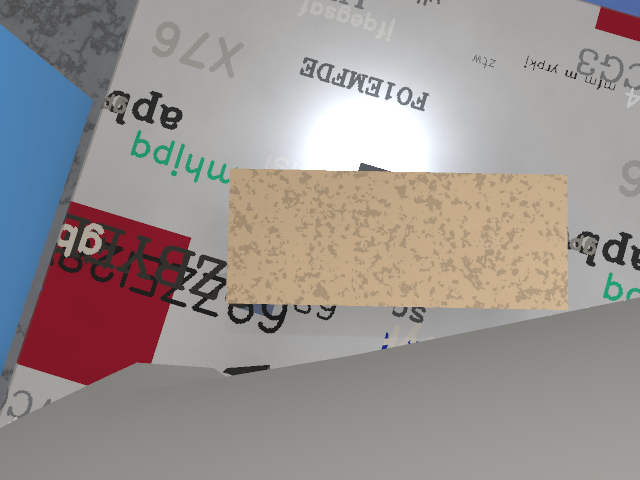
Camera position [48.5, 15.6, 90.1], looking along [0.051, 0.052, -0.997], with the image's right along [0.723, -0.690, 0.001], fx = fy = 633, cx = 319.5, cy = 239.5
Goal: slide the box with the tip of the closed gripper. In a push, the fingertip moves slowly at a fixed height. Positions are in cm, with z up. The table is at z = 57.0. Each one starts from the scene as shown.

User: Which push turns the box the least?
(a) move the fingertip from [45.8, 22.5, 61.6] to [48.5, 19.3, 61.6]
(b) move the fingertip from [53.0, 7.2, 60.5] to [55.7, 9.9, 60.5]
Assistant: (a)

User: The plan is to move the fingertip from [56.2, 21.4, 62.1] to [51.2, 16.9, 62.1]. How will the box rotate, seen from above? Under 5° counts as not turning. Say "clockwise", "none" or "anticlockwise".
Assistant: anticlockwise

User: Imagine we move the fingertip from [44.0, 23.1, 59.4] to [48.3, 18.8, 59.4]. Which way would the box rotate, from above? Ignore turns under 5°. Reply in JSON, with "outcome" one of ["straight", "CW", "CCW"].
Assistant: {"outcome": "straight"}

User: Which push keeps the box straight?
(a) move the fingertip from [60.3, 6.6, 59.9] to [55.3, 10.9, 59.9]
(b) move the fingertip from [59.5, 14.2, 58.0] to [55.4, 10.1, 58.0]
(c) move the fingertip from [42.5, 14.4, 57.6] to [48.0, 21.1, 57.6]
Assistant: (a)

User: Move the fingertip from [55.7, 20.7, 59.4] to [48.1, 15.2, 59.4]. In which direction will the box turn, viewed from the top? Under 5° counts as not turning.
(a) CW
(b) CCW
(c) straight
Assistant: b

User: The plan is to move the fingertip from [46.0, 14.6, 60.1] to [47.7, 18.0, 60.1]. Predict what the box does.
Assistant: It slides, and turns clockwise by about 20° (seen from above).

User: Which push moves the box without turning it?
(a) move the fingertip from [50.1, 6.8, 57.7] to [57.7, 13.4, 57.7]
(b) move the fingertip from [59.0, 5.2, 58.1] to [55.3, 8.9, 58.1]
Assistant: (b)
